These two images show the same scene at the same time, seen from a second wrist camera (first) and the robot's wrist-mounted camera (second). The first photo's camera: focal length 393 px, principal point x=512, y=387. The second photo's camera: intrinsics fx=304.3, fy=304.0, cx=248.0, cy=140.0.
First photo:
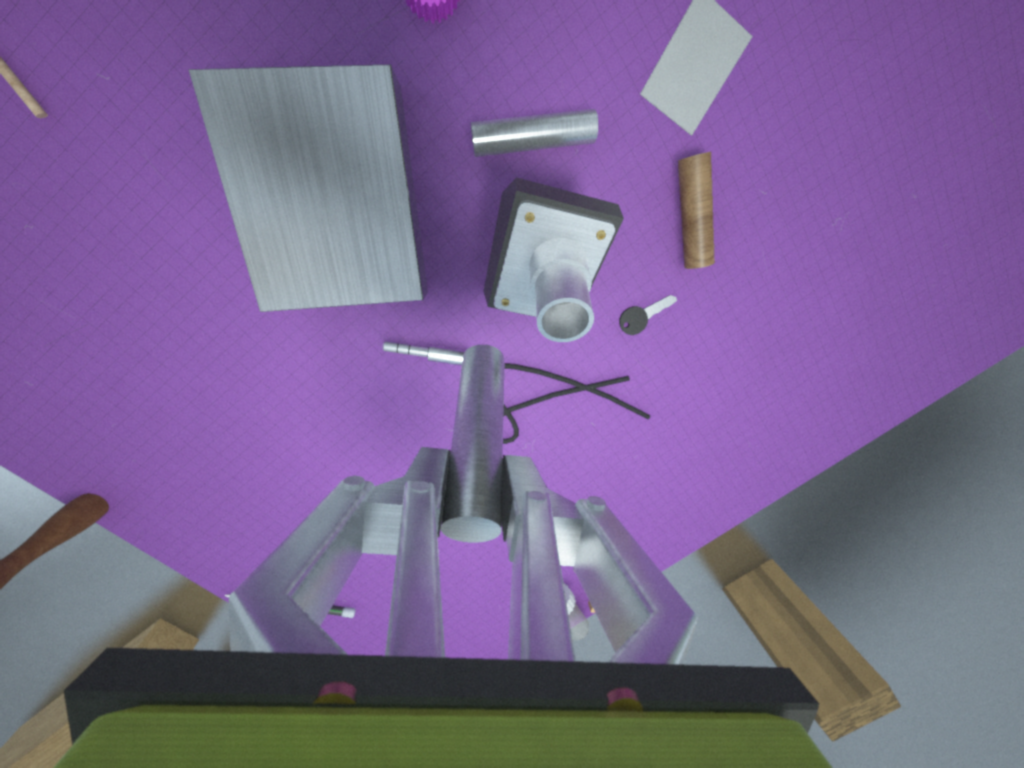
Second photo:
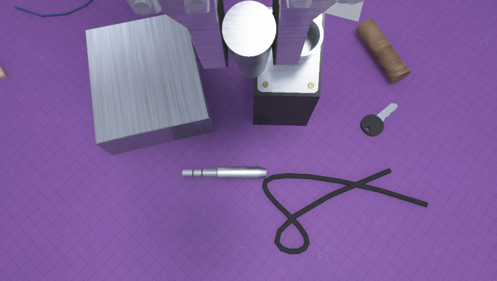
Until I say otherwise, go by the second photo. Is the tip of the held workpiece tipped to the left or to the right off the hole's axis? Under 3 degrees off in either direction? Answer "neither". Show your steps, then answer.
Tip at x=250, y=62
50 mm back along its center line: x=249, y=42
If it were straight, that would be at x=250, y=49
The difference has a component of 0.7 px to the left
At about 2.7 px/mm, that's 0.7 / 2.7 = 0.3 mm
Its back end leans asin(0.3 / 50) = 0° that way
Final answer: neither
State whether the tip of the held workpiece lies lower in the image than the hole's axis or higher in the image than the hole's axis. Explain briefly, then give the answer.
Tip at x=250, y=62, hole at x=303, y=35
Gap along the axis ≈ 13.0 mm
Pushed straight in, it lands at x=251, y=64
Its miss has a component of 29.1 px toward the bottom of the picture
Scale that way ≈ 1.81 px/mm
Offset = 29.1 / 1.81 = 16.1 mm
Final answer: Lower
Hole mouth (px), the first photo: x=565, y=321
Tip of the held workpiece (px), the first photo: x=483, y=360
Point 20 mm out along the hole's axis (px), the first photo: x=569, y=356
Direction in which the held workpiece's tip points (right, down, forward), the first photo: [0.00, -0.72, 0.69]
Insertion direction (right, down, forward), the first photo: [0.01, -0.76, 0.65]
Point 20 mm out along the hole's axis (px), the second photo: x=310, y=27
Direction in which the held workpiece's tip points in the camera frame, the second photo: [0.02, -0.11, 0.99]
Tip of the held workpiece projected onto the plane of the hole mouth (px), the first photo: x=485, y=338
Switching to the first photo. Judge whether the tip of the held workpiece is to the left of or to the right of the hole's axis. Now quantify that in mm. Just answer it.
Left, 32.8 mm
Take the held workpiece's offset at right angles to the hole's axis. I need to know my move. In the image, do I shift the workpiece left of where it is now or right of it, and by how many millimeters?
Right of it, 32.8 mm
